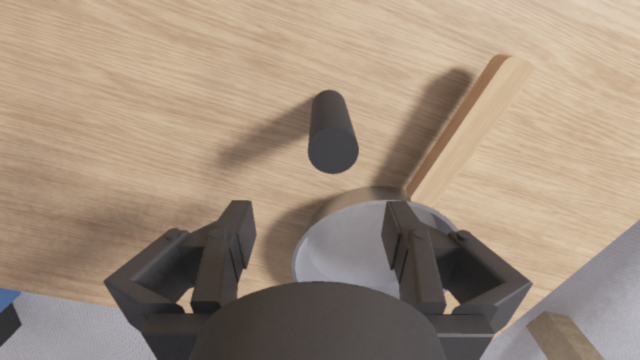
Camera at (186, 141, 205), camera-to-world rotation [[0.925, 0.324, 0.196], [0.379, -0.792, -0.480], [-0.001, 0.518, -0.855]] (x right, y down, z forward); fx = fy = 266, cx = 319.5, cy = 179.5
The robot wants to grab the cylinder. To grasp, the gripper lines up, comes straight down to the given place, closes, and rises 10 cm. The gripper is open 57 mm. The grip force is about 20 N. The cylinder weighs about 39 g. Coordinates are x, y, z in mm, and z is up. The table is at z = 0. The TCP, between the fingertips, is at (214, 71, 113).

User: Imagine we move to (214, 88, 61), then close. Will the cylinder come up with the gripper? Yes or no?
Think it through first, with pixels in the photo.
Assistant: Open fingertips: (281, 137) and (380, 138)
Their height above the table: 61 mm
Way in: clear.
The fingers overlap it by 20 mm from their tips.
Width at the pads: 25 mm
Once gripped, the pads press on it head-on.
Weight: about 39 g
Center of mass: (330, 125), 1 mm horizontally from the middle of where it's gripped
The pads can hold that.
Answer: Yes

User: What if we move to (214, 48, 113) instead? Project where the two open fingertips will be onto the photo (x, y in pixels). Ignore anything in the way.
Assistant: (242, 252) and (360, 252)

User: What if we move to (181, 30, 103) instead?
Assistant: (176, 243) and (285, 243)

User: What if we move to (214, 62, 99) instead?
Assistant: (255, 211) and (368, 212)

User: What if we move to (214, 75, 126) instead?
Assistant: (250, 229) and (396, 230)

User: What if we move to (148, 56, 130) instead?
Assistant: (59, 222) and (216, 223)

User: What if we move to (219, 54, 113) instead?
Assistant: (254, 246) and (374, 247)

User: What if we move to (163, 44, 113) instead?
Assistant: (128, 227) and (254, 228)

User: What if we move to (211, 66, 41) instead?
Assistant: (270, 153) and (354, 154)
